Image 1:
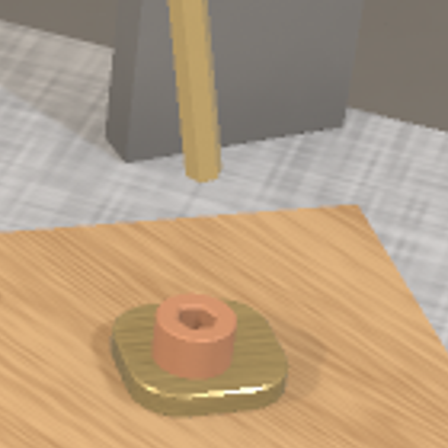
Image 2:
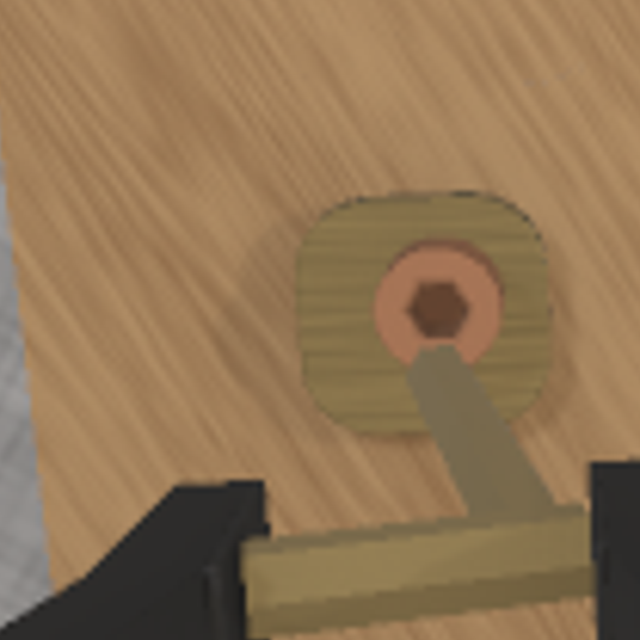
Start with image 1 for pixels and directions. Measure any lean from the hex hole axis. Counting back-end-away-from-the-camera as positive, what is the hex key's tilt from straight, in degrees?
-5 degrees
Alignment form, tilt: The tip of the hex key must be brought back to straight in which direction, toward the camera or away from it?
The tip must be brought back 5° toward the camera.
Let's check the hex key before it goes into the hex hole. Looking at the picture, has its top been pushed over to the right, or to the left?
Left
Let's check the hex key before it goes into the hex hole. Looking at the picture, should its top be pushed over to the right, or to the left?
Right
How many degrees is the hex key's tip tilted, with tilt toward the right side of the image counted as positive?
10°
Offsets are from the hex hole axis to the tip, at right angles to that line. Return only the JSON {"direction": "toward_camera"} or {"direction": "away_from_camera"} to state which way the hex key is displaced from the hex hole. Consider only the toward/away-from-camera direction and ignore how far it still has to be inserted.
{"direction": "toward_camera"}
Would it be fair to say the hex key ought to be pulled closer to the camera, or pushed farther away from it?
pushed
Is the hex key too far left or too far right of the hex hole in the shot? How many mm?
Left, 2 mm
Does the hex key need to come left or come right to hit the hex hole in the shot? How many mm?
Right, 2 mm
